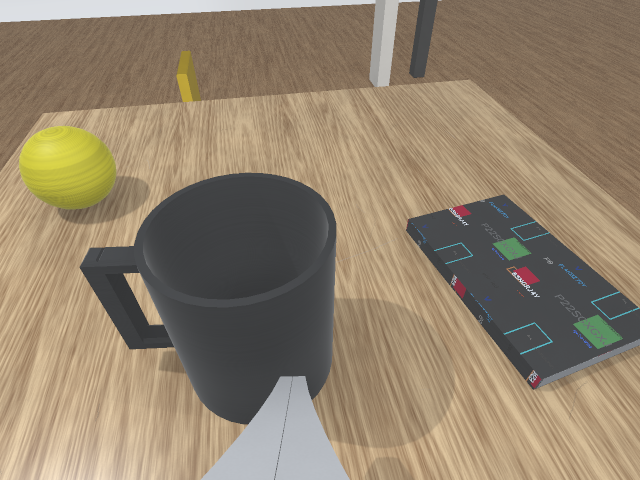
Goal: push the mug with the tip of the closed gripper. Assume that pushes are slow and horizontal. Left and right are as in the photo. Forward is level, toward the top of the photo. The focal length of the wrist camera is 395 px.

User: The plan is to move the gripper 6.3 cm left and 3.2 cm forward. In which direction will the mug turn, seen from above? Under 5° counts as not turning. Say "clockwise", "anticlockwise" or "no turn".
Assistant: clockwise

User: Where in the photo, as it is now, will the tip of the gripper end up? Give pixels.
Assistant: (156, 323)

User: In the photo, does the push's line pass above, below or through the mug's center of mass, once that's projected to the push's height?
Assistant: Below it

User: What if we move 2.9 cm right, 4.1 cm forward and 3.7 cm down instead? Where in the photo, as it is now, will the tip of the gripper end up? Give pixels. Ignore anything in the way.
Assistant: (353, 349)

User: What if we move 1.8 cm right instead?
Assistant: (339, 391)

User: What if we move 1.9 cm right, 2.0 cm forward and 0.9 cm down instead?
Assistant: (339, 358)

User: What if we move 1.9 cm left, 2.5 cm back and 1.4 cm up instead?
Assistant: (228, 446)
